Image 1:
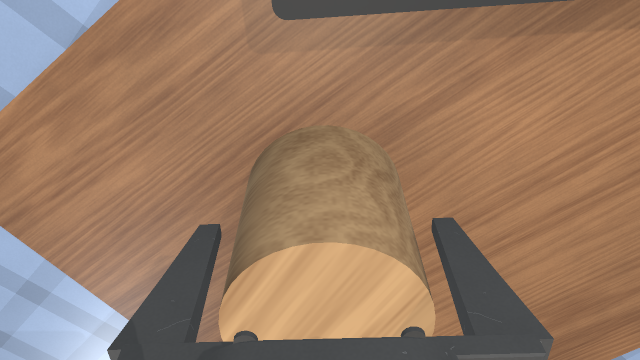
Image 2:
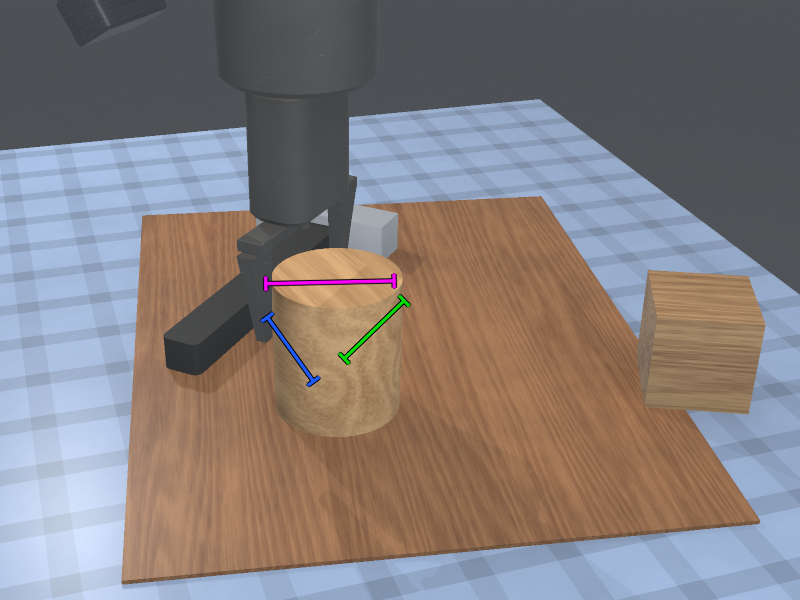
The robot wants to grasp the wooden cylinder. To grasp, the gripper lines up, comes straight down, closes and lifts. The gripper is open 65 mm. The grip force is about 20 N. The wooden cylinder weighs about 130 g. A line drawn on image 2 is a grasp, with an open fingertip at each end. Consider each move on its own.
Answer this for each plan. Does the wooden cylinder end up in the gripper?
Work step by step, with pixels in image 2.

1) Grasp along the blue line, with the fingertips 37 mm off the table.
Open fingertips: [267, 317] and [313, 381]
Way in: clear.
The fingers overlap it by 34 mm from their tips.
They meet a corner or a slope.
That's too steep for friction to hold.
Answer: No

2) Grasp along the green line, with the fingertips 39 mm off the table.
Open fingertips: [344, 358] and [404, 300]
Way in: a finger hits the wooden cylinder at [343, 304].
Answer: No
